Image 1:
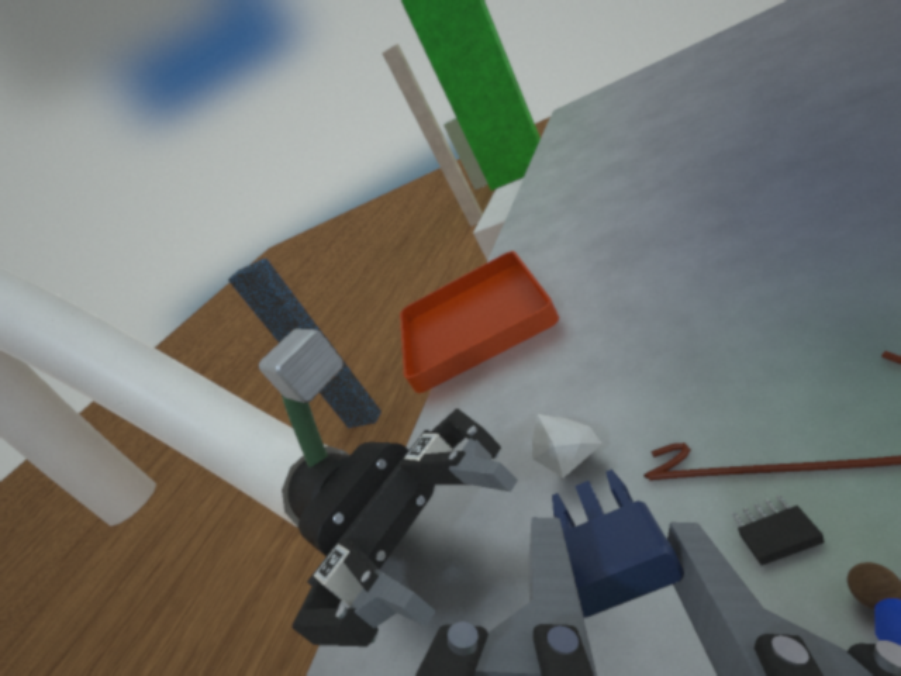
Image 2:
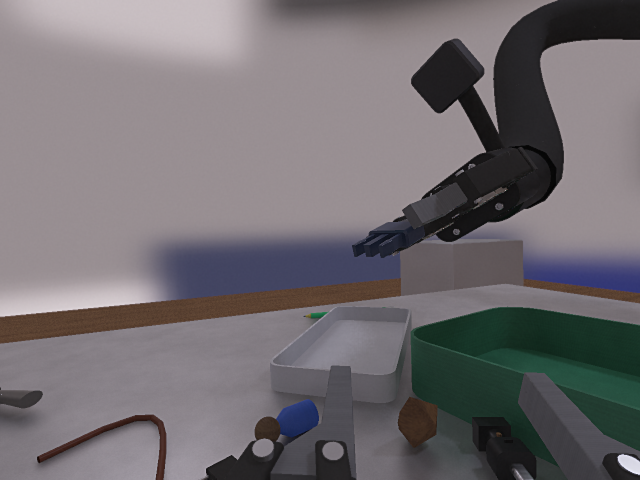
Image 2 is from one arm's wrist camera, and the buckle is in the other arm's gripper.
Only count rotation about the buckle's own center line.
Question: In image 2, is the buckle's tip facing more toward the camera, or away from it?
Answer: toward
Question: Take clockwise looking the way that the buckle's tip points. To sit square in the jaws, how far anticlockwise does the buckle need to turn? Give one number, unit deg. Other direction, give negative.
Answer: -28
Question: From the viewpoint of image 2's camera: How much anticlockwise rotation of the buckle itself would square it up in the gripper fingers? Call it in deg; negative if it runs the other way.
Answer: 28
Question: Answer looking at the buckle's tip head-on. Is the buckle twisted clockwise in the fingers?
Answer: yes
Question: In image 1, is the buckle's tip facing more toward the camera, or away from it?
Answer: away
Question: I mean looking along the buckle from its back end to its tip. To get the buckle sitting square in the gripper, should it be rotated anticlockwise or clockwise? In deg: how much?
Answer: clockwise, 28°
